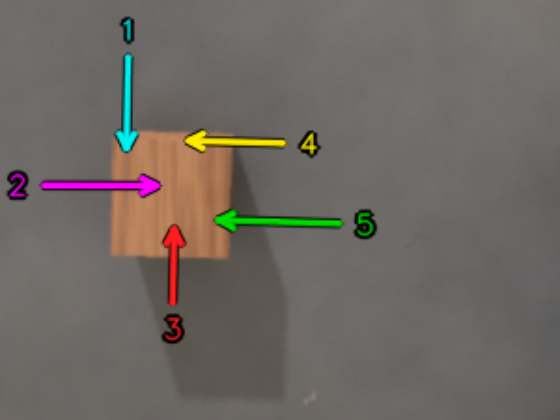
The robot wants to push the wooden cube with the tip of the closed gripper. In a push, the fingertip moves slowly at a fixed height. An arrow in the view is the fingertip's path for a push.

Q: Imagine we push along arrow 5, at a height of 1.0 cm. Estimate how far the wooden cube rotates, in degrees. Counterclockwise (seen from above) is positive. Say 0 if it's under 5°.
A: -16
